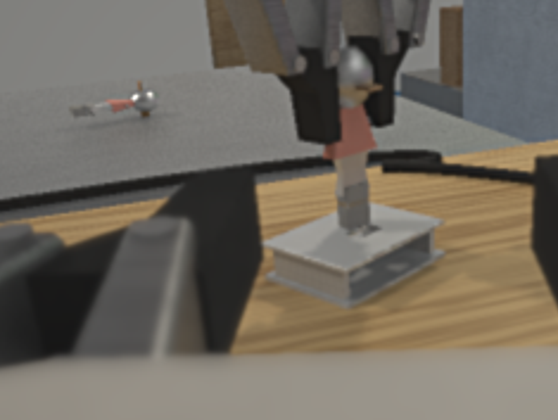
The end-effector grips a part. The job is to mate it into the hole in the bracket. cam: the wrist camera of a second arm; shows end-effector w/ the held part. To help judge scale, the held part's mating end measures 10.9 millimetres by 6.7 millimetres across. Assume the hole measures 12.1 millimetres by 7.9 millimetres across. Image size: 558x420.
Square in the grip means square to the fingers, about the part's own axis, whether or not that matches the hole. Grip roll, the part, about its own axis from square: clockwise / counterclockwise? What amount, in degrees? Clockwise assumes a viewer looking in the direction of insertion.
Unclear from this view: probably between 36° clockwise and 1° counterclockwise. I'd look again from closer, or from another side.
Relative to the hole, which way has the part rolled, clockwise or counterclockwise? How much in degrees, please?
Can't tell exactly from this view: probably between 22° clockwise and 15° counterclockwise. I'd look again from closer, or from another side.
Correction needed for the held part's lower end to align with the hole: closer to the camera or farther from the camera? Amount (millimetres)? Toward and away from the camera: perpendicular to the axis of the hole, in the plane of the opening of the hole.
Unclear from this view: probably between 12.0 mm closer and 1.0 mm closer. A closer look or another angle would help.
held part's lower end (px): [354, 224]
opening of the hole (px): [364, 230]
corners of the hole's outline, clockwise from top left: [344, 233], [367, 223], [383, 227], [361, 238]
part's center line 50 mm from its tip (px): [346, 87]
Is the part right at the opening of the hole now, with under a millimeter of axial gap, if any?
yes
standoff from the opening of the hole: 0.5 mm
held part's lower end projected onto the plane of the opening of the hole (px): [354, 225]
